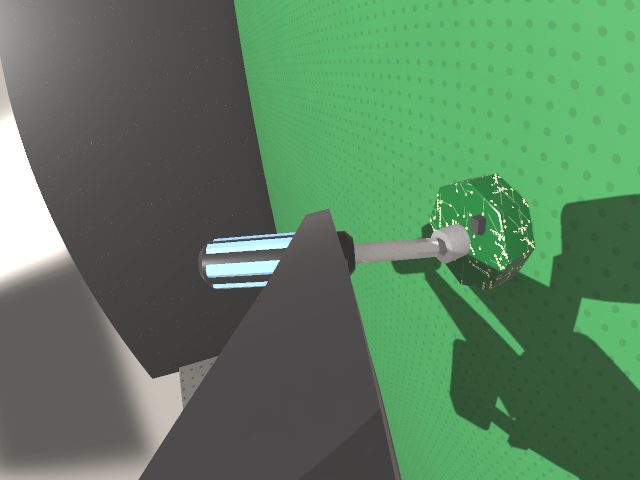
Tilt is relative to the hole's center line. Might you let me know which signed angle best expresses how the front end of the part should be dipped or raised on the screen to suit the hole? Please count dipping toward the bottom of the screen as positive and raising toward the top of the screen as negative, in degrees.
-15°
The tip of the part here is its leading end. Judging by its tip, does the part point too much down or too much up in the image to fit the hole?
down
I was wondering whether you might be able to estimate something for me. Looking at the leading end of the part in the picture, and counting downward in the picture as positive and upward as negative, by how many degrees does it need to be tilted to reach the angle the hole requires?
-15°
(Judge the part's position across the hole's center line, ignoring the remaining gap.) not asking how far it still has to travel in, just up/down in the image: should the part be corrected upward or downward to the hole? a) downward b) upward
a
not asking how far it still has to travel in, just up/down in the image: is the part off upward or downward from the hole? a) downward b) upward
b
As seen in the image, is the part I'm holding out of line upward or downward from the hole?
upward
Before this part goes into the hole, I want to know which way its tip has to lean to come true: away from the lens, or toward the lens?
Away from the lens
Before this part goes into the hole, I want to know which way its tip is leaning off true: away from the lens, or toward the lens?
Toward the lens
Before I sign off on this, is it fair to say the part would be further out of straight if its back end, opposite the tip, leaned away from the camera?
Yes
